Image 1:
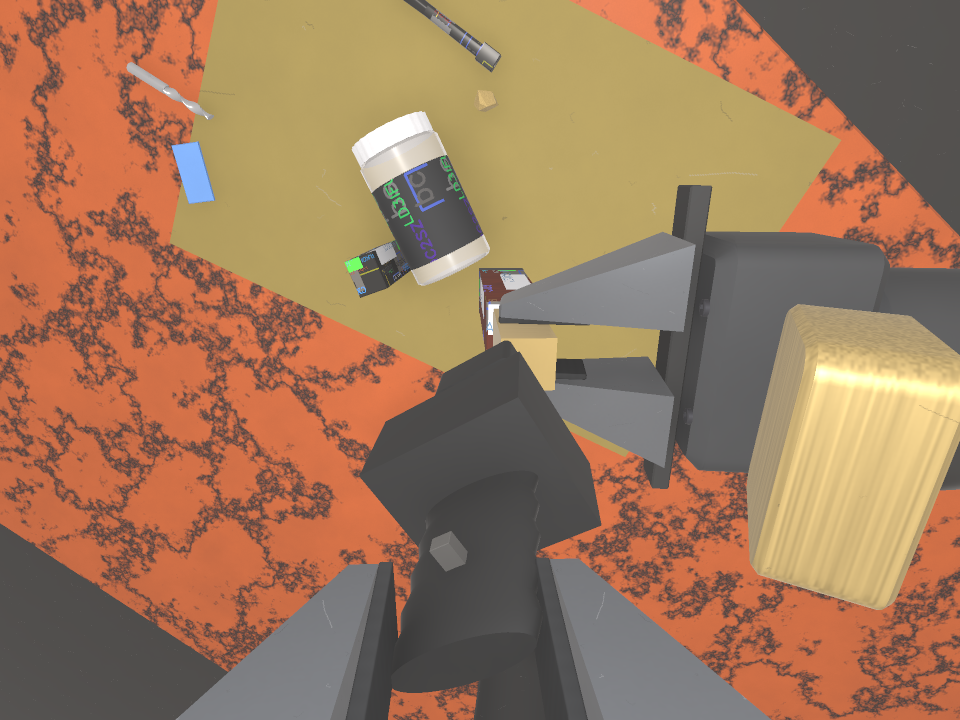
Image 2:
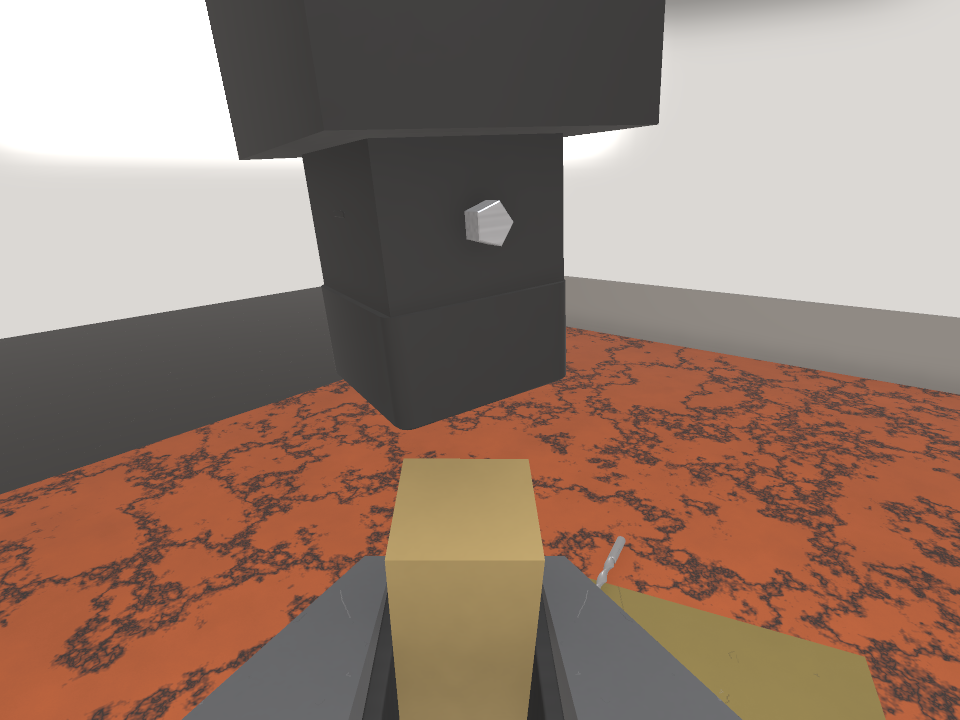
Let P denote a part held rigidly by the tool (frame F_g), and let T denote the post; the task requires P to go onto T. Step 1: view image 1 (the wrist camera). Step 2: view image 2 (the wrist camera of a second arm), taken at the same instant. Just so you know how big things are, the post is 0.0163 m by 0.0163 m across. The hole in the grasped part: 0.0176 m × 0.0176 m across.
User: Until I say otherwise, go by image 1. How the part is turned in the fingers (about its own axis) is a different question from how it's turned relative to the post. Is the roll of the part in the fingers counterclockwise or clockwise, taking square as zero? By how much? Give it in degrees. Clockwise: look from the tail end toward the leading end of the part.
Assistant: counterclockwise, 32 deg
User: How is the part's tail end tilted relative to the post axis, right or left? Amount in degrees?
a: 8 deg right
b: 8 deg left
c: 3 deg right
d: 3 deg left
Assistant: b
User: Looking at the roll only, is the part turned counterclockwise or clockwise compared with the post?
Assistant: counterclockwise
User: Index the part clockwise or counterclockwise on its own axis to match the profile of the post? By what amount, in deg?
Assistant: clockwise, 32 deg
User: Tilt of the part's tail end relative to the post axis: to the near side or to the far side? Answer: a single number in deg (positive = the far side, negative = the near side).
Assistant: 3
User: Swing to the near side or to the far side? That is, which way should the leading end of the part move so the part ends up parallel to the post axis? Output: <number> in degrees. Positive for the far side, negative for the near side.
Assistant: 3
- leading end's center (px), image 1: (494,388)
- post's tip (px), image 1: (528,365)
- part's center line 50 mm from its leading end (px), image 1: (478,513)
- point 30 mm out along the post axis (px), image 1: (544,408)
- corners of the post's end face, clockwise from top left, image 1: (501,338), (557,338), (554,390), (500,391)
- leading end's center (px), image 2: (445,374)
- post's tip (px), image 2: (465,503)
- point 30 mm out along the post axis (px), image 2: (468,247)
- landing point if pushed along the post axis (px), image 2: (446,446)
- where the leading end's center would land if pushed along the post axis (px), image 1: (491,373)
